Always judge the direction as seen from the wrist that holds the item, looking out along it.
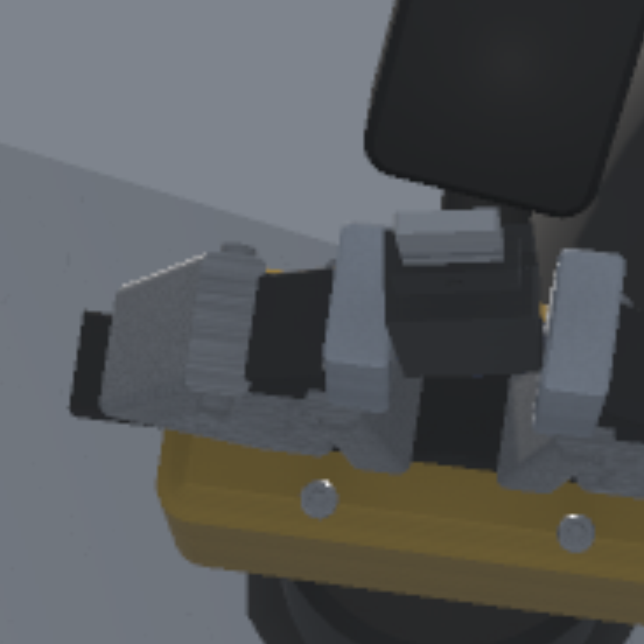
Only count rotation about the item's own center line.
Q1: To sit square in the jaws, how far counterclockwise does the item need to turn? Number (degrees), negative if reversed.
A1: 9

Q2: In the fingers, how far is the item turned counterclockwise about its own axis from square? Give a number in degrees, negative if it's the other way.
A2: -9
